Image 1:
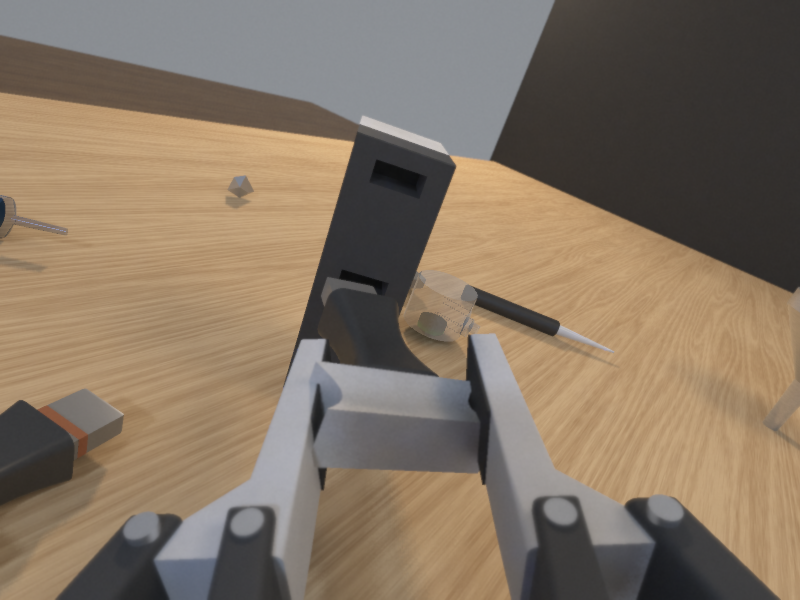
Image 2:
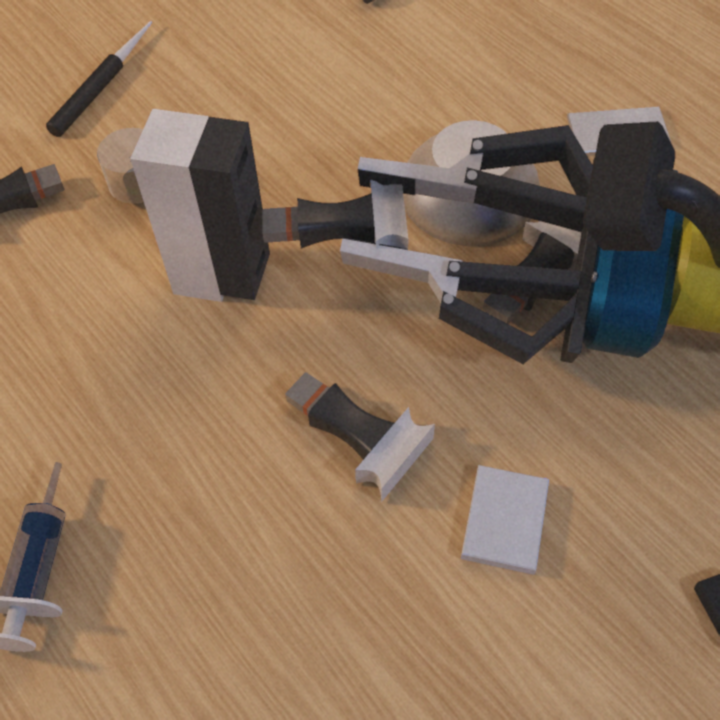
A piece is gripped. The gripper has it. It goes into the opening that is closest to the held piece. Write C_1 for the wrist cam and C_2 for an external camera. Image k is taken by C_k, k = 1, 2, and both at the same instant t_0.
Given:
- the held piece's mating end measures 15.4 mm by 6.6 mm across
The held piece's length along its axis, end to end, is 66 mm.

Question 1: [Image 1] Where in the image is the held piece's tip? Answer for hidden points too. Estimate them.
(347, 290)
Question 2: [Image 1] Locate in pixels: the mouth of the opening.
(362, 285)
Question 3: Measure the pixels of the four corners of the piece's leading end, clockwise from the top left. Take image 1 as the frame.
(327, 276), (371, 286), (365, 302), (321, 294)
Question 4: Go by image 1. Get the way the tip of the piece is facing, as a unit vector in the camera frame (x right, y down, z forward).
[-0.28, -0.49, 0.82]
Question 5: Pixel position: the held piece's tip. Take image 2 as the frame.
(263, 225)
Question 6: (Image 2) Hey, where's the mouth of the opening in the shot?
(252, 215)
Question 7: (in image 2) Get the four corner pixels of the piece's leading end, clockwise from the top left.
(262, 209), (263, 218), (264, 241), (262, 233)
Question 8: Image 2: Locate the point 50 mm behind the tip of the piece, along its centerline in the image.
(369, 218)
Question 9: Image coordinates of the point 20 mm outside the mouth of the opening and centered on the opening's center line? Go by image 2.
(293, 222)
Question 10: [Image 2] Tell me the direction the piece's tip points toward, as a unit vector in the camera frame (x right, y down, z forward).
[-1.00, 0.07, -0.01]
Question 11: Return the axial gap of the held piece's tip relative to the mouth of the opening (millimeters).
7 mm
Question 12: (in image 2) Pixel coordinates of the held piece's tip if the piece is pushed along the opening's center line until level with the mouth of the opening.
(249, 223)
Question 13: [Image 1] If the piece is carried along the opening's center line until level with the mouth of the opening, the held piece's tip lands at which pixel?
(348, 281)
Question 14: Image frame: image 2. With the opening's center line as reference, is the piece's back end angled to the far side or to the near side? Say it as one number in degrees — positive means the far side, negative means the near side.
+9
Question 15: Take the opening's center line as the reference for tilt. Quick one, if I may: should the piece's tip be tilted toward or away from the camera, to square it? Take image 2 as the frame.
Away
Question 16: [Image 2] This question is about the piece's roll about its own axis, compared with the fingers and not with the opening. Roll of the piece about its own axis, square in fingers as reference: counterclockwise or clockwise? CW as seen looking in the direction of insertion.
clockwise
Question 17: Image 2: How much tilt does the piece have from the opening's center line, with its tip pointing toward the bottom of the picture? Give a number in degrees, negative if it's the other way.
+12
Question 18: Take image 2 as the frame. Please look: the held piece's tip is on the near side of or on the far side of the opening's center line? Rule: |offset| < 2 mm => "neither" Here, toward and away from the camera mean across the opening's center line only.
near side
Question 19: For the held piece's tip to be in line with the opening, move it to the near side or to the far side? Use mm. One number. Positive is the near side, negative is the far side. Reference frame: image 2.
-3
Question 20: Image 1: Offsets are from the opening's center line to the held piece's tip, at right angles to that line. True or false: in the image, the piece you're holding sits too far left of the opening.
True
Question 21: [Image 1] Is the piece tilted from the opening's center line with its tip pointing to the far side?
no
